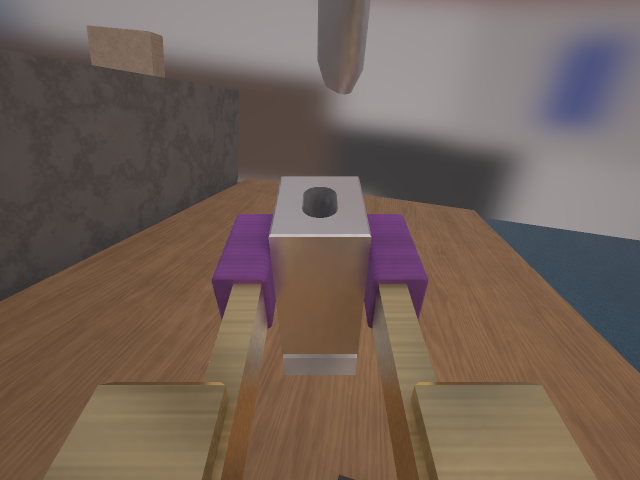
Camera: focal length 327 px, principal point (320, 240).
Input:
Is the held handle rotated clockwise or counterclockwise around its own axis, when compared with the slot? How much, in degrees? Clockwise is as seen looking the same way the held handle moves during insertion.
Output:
counterclockwise, 33°

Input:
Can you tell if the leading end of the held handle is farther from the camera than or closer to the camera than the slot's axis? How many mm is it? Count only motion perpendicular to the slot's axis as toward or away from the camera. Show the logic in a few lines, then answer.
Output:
Leading end at (337, 88), slot at (319, 201)
Gap along the axis ≈ 20.8 mm
Pushed straight in, it lands at (334, 191)
Its miss has a component of 10.3 px farther from the camera
Scale that way ≈ 2.32 px/mm
Offset = 10.3 / 2.32 = 4.4 mm
So: farther, 4.4 mm

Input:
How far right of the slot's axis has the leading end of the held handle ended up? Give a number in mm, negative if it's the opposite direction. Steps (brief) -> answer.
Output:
Leading end at (337, 88), slot at (319, 201)
Gap along the axis ≈ 20.8 mm
Pushed straight in, it lands at (334, 191)
Its miss has a component of 14.6 px right
Scale that way ≈ 4.69 px/mm
Offset = 14.6 / 4.69 = 3.1 mm
So: 3.1

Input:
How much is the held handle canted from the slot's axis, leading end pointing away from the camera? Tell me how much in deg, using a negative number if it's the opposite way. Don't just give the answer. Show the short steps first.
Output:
If it were straight, the held handle would be seen about 78° from end-on
It's seen about 72° from end-on
Its back end leans 78 - 72 = 6° closer to the camera, so its leading end points farther from the camera
So: 6
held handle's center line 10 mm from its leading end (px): (342, 23)
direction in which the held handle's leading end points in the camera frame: [-0.03, 0.73, 0.68]
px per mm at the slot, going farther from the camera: 2.4
